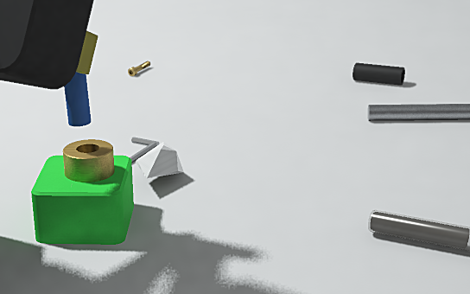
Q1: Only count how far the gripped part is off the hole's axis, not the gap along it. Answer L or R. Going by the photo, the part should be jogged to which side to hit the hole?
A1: R
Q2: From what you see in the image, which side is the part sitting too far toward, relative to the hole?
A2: The left
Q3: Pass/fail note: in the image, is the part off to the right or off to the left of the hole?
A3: Off to the left
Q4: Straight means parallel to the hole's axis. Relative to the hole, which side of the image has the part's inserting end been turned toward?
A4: Right
